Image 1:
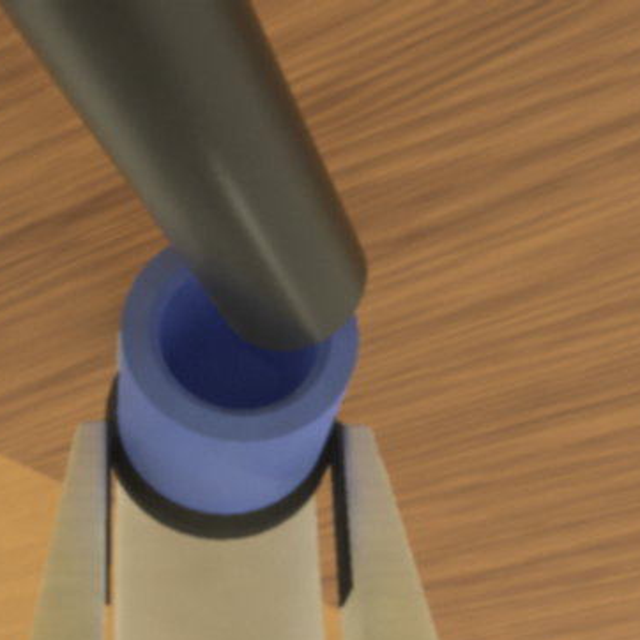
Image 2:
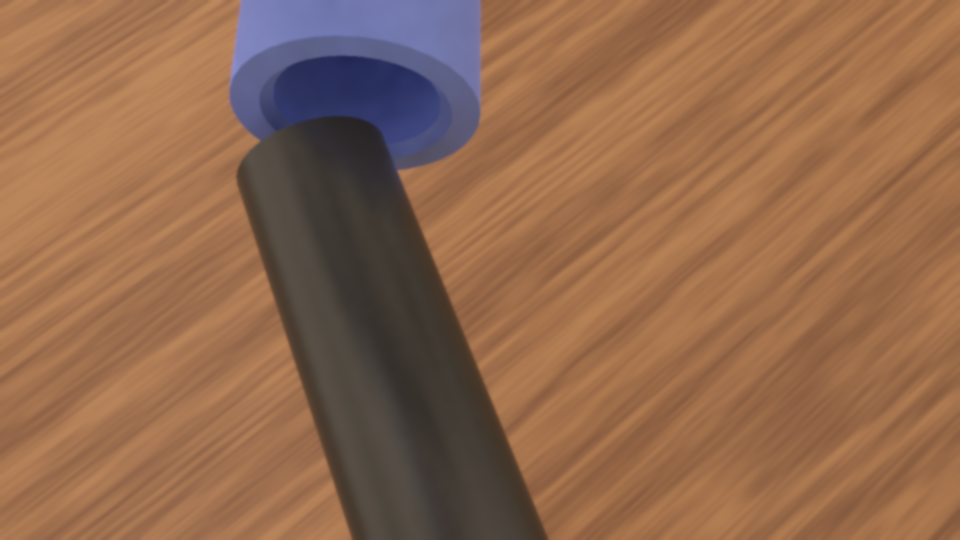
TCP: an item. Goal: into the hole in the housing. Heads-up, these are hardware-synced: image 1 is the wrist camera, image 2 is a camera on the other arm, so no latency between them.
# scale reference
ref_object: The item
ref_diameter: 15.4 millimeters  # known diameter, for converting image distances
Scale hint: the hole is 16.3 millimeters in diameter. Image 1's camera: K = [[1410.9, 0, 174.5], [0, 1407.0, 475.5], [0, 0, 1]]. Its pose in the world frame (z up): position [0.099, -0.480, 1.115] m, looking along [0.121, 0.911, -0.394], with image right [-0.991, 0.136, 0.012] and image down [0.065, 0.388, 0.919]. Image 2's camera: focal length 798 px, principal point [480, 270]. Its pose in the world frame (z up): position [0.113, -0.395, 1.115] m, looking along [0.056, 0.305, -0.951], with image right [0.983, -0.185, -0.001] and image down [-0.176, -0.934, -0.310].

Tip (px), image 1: [291, 280]
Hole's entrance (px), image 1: [240, 331]
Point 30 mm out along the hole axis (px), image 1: [274, 167]
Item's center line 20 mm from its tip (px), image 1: [233, 180]
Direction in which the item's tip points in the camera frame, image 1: [0.32, 0.31, 0.89]
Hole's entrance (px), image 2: [357, 113]
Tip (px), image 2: [312, 164]
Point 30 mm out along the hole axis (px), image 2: [337, 420]
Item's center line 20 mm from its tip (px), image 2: [377, 340]
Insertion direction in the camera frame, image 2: [0.00, -0.93, 0.36]
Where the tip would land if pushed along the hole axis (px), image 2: [315, 135]
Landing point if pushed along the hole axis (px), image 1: [287, 295]
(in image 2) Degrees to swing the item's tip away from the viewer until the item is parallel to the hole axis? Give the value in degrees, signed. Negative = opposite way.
-5
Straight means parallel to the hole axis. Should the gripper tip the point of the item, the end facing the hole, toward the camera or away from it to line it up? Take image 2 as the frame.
Toward the camera
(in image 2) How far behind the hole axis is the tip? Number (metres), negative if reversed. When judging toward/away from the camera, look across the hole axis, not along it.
0.0050
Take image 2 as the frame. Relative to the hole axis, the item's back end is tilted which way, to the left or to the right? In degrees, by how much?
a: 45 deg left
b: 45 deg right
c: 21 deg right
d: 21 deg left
c
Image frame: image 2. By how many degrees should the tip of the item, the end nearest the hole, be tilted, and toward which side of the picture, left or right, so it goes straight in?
21° to the right
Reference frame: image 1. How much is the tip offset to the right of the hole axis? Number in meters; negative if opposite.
0.0038
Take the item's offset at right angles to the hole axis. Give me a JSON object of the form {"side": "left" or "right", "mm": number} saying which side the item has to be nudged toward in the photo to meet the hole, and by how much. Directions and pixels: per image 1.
{"side": "left", "mm": 3.8}
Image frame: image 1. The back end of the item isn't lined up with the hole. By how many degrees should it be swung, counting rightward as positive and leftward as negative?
+21°
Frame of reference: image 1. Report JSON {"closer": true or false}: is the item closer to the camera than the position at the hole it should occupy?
{"closer": false}
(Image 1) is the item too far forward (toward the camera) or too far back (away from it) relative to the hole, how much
too far back, 5.1 mm
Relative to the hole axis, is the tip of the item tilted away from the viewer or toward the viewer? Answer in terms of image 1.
Away
